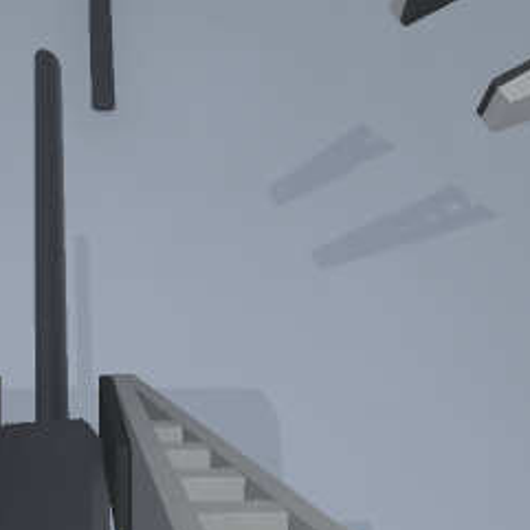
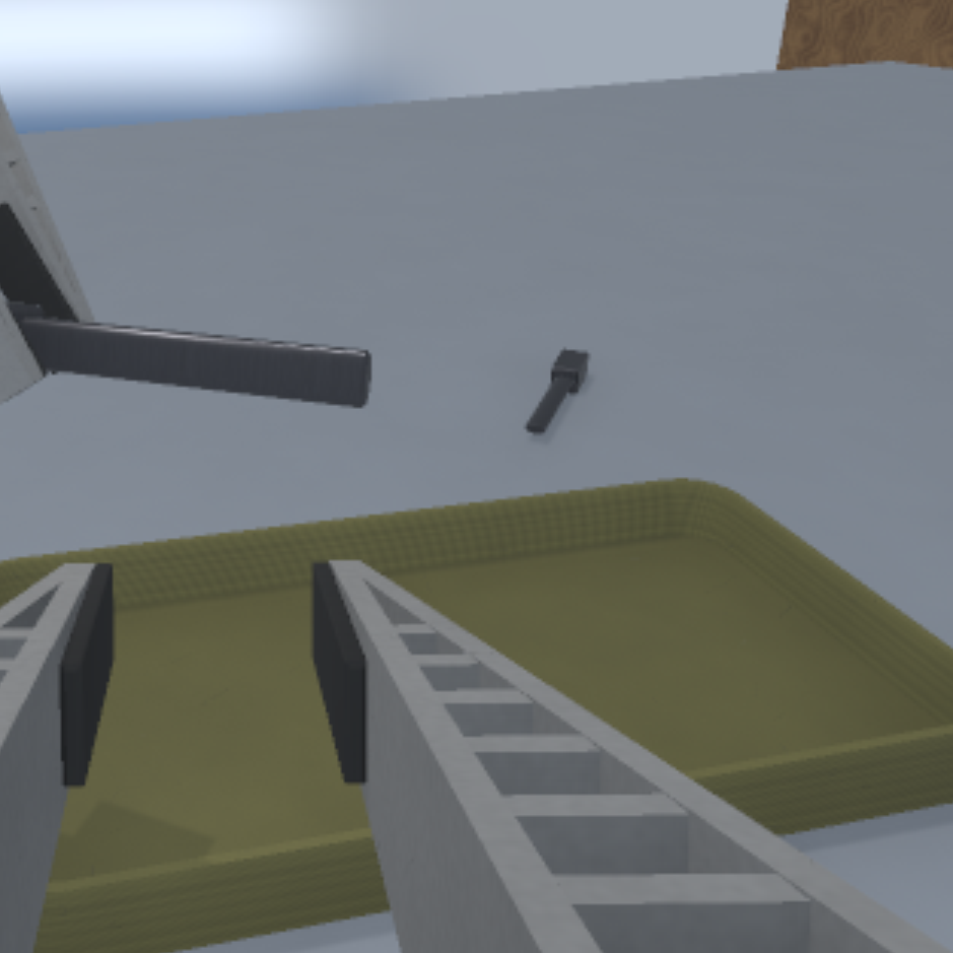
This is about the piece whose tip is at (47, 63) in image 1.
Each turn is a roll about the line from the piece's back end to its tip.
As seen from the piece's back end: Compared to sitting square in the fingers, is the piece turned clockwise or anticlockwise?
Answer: anticlockwise
